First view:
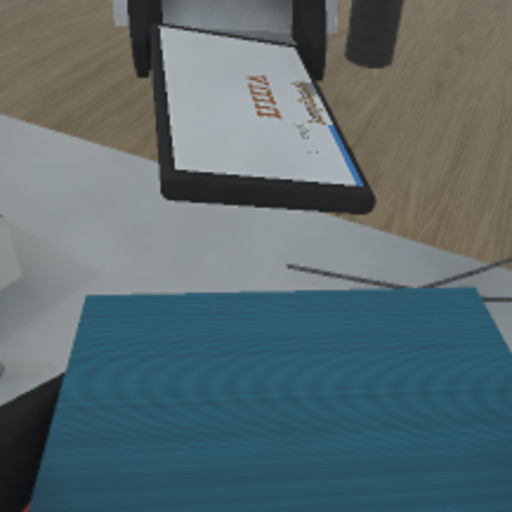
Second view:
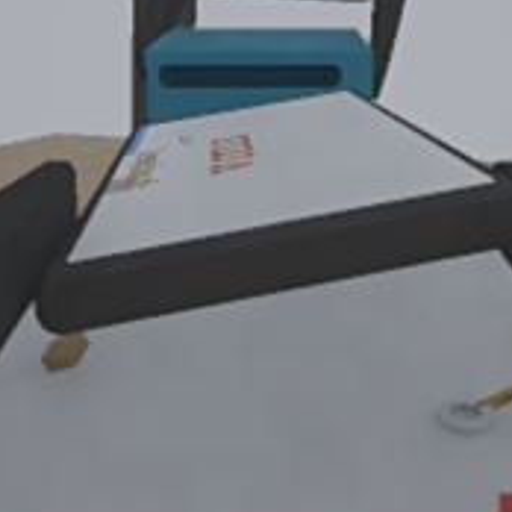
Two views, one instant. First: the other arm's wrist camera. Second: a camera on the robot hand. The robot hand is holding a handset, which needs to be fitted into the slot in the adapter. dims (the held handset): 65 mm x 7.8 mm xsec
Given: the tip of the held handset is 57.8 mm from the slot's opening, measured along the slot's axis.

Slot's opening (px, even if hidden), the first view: (303, 323)
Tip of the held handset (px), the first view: (274, 199)
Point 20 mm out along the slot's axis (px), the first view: (293, 269)
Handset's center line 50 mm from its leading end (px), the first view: (249, 117)
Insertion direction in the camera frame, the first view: [0.11, 0.63, -0.77]
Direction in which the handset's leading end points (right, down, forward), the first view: [0.21, 0.69, -0.69]
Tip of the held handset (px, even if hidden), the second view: (246, 120)
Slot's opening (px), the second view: (249, 76)
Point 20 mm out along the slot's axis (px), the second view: (246, 87)
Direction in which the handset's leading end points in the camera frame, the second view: [-0.10, -0.09, 0.99]
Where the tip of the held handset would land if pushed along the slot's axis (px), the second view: (254, 80)
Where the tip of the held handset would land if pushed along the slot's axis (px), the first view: (294, 329)
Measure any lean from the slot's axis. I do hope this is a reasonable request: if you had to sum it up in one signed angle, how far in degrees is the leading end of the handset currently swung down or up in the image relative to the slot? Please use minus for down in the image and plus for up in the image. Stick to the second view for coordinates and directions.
-5°
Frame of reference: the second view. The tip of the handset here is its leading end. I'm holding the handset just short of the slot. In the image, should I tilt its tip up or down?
Up
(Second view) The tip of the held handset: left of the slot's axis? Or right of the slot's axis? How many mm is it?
Right, 2 mm
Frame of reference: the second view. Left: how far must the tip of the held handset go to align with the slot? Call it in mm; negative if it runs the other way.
2
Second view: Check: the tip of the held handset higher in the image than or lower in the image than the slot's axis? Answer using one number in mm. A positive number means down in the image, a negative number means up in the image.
2
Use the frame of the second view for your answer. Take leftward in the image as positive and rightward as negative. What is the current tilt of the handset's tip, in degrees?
6°
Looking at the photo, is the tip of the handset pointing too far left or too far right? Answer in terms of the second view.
It's pointing too far left.
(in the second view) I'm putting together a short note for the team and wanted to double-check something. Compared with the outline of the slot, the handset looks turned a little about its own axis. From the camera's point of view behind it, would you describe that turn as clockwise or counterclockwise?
Counterclockwise
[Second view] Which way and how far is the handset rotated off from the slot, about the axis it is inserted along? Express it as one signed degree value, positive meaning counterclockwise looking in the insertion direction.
+9°
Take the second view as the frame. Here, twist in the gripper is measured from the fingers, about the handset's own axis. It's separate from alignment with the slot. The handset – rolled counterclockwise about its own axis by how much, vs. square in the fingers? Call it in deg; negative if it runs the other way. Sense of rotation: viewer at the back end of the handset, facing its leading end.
9
